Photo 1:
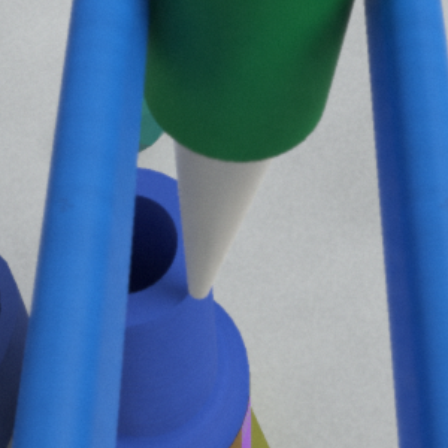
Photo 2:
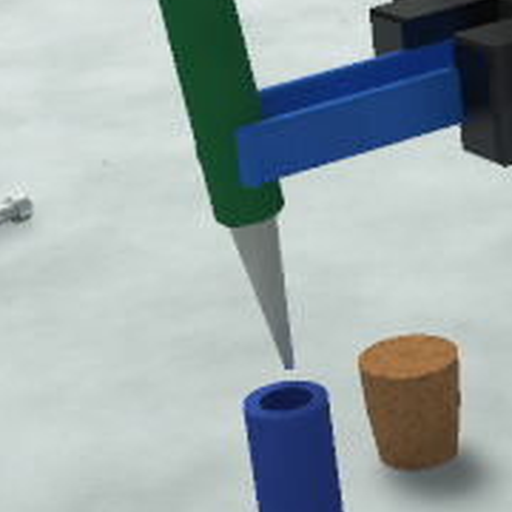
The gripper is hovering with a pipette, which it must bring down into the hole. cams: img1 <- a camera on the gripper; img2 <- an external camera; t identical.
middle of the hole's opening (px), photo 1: (125, 243)
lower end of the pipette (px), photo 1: (198, 289)
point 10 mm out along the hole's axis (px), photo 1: (115, 192)
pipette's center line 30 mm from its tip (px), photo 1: (233, 91)
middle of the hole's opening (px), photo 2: (285, 399)
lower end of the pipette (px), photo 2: (289, 368)
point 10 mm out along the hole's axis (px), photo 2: (278, 349)
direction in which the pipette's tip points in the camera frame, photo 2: [0.21, 0.93, 0.30]
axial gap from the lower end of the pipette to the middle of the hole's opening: 2.1 mm
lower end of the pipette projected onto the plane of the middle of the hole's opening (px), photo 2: (291, 378)
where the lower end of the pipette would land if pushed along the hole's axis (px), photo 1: (199, 298)
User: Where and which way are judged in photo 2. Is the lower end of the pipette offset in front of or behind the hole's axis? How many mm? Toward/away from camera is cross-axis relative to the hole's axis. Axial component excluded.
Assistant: behind, 8.7 mm
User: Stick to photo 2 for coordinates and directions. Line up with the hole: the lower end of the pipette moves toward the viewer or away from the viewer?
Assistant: toward
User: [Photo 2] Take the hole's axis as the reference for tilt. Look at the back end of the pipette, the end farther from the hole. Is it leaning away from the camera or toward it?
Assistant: Away
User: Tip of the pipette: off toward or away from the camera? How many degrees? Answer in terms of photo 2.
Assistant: Toward, 5°
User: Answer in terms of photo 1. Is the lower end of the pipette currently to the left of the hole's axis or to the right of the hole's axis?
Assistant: right
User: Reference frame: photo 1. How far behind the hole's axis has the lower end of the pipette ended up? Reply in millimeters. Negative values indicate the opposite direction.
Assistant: -6.5
